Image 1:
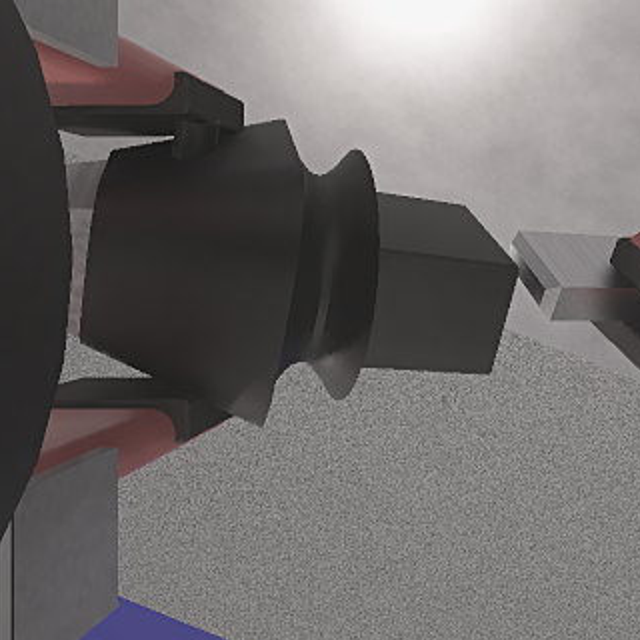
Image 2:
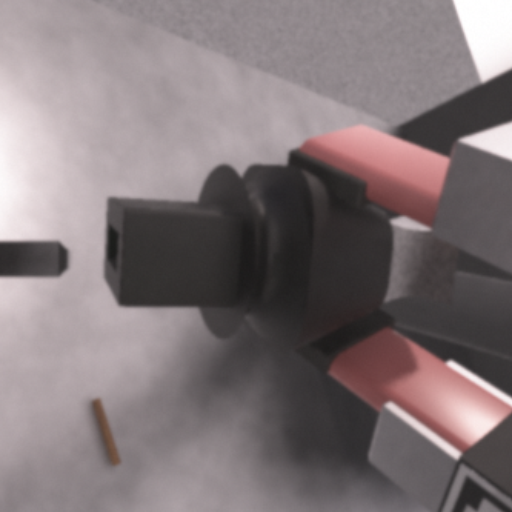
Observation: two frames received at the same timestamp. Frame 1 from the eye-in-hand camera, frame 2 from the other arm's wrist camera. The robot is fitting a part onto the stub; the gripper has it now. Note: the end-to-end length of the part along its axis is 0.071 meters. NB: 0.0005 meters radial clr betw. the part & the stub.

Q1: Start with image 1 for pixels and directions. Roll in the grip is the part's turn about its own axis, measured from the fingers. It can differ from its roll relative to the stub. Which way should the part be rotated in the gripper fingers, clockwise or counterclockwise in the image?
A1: Counterclockwise
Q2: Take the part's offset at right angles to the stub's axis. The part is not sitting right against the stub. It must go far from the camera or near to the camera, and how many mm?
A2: Near to the camera, by 1.5 mm.
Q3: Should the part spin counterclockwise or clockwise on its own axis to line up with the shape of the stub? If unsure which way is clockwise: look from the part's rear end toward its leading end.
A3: clockwise
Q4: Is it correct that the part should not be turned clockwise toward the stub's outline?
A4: No
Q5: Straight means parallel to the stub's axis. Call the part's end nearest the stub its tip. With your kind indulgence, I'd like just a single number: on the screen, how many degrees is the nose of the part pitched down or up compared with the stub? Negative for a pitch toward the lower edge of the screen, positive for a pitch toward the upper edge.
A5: -5°
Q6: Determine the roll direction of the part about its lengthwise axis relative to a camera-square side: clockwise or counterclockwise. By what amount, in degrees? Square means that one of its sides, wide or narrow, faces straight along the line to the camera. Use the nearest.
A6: clockwise, 22°
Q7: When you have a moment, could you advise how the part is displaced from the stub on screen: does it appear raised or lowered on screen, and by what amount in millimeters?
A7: Lowered, 1.9 mm
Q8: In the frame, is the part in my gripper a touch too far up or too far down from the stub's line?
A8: down
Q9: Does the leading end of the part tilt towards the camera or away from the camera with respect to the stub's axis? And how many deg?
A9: towards, 4°
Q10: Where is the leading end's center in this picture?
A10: [476, 284]
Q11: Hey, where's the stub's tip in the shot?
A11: [524, 273]
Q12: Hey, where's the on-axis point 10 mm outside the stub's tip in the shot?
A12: [468, 272]
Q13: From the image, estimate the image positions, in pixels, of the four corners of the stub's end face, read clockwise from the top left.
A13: [511, 243], [545, 289], [539, 306], [506, 259]
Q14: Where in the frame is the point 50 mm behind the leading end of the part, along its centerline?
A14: [127, 245]
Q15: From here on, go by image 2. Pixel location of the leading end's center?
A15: [112, 246]
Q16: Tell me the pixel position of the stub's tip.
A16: [70, 259]
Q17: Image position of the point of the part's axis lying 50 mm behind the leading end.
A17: [343, 254]
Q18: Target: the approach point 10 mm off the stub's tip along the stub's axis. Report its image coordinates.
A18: [123, 259]
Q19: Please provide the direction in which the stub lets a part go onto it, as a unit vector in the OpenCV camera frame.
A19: [-0.98, 0.00, -0.19]
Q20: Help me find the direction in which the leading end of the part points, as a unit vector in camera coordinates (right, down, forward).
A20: [-0.96, -0.03, -0.28]
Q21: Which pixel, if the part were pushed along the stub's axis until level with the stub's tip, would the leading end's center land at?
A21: [70, 246]
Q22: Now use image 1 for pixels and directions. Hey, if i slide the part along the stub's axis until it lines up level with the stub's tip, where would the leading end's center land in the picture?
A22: [520, 285]
